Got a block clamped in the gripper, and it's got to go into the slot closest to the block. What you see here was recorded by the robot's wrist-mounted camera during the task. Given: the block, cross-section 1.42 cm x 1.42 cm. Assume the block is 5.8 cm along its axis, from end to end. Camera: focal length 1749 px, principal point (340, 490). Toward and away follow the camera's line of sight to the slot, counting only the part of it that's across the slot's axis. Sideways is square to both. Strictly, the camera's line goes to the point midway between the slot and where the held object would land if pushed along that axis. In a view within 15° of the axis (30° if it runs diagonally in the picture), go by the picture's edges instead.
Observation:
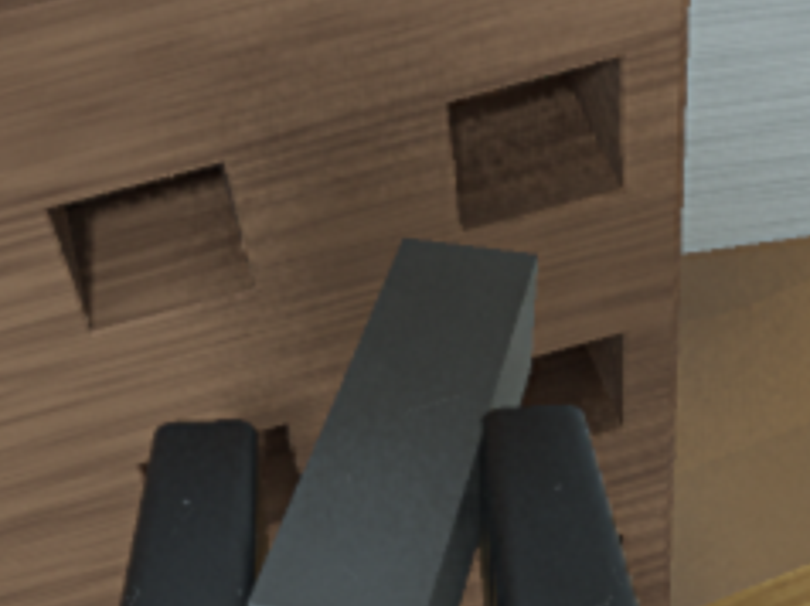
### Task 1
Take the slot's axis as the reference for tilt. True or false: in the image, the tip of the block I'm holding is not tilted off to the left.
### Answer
True
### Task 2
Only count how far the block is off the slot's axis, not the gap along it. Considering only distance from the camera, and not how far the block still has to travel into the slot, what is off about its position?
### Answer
It is too far from the camera
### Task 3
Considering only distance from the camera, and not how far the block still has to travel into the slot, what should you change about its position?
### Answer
Move it closer to the camera
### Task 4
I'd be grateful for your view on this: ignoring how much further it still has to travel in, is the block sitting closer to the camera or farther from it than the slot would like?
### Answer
farther
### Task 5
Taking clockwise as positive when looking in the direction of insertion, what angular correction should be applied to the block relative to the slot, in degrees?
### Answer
-6°
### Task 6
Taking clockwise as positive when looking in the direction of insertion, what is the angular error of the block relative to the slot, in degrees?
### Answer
6°
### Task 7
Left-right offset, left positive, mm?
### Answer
13 mm
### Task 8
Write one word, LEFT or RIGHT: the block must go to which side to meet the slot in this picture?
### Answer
RIGHT
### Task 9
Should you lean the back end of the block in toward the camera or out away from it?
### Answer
away
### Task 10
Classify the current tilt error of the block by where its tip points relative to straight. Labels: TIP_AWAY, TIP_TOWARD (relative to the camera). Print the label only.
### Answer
TIP_AWAY
